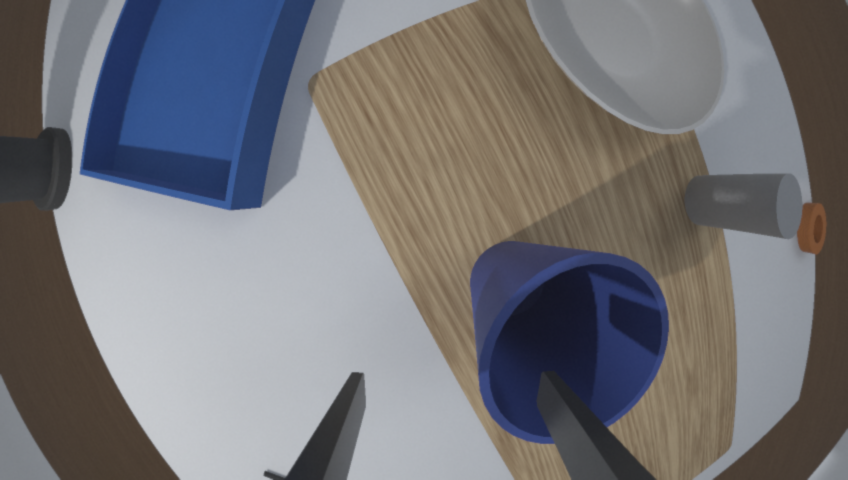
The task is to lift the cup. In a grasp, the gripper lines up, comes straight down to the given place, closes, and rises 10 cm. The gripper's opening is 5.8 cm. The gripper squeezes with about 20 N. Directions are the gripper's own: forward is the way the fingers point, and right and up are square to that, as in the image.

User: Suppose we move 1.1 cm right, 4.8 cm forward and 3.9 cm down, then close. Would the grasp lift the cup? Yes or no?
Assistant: No

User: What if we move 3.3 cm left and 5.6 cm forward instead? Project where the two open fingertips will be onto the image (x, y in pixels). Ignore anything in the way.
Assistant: (318, 322) and (436, 327)

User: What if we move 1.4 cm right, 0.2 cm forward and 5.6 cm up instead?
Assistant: (407, 214) and (593, 219)
